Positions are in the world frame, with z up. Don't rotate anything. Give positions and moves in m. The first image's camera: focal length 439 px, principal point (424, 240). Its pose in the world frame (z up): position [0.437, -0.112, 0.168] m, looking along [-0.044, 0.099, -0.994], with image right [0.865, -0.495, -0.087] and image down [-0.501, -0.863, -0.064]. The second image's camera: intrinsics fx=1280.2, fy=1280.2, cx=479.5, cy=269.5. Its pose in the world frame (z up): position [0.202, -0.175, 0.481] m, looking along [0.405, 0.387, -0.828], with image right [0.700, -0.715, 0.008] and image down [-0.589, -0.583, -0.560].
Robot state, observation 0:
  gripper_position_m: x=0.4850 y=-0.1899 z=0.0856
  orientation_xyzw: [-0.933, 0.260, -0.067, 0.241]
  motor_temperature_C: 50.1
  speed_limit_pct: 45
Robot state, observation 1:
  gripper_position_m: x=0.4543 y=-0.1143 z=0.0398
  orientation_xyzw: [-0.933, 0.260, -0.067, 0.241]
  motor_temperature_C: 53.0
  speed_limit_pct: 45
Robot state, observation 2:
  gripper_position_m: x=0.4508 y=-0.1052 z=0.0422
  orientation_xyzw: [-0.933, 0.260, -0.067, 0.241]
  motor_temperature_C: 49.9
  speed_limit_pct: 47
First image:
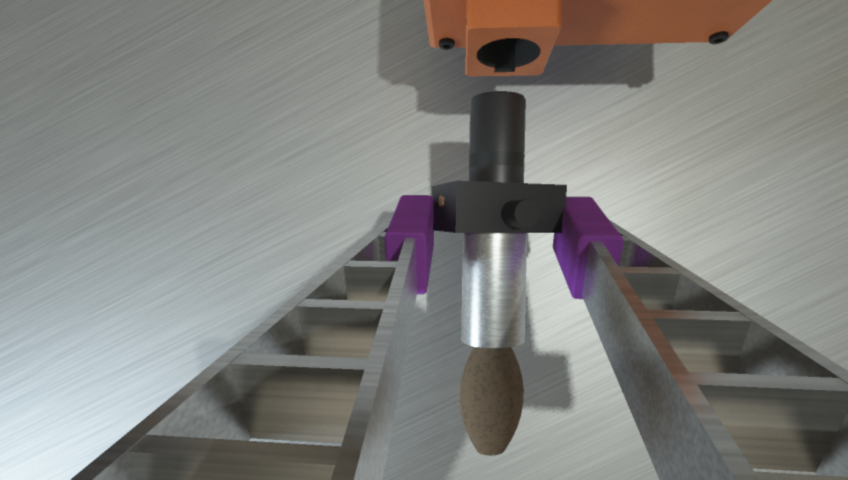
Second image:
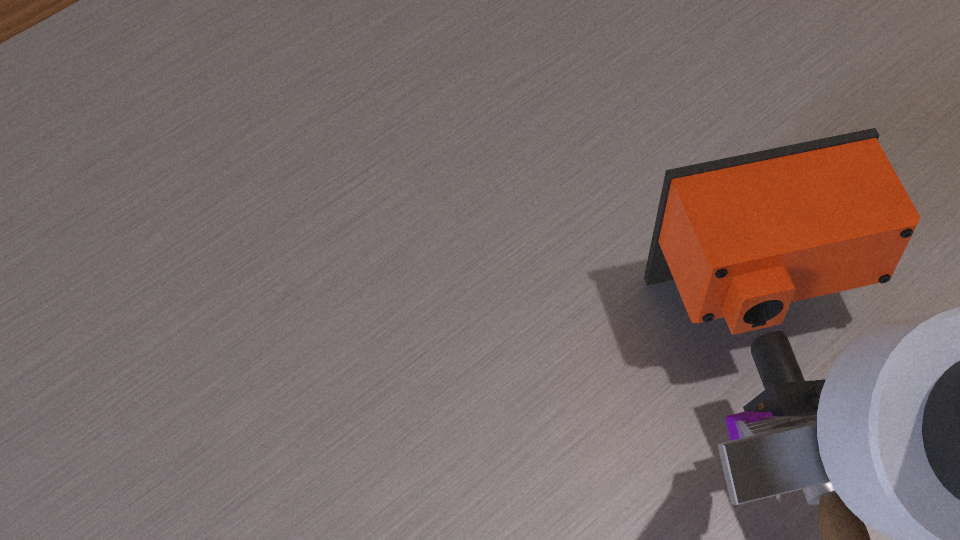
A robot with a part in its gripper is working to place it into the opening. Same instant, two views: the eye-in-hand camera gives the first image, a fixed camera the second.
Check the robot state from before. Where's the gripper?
x=0.4508 y=-0.1052 z=0.0422
